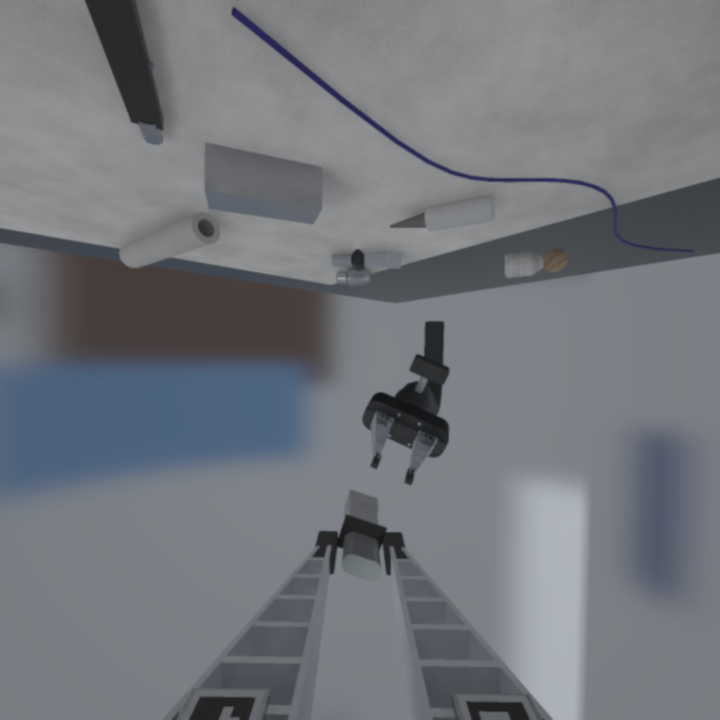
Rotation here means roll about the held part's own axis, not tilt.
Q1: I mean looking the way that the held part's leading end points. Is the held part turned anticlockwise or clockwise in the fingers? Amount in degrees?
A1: 17 deg clockwise
